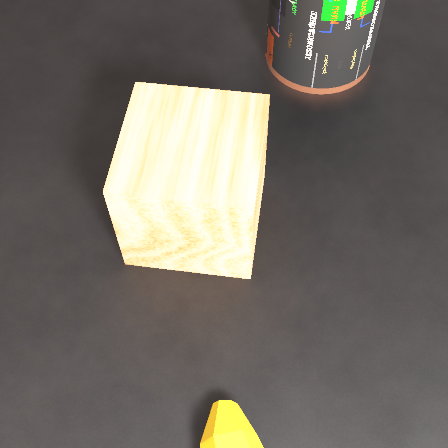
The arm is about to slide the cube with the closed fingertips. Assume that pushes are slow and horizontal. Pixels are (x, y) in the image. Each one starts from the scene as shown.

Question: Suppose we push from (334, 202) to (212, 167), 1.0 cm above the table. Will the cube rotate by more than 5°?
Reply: Yes.

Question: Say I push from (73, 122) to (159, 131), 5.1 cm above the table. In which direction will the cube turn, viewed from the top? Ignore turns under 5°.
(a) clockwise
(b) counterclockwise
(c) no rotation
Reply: a

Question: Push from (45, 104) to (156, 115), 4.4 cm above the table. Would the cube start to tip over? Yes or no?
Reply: No

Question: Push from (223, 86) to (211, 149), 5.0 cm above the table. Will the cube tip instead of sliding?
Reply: No.
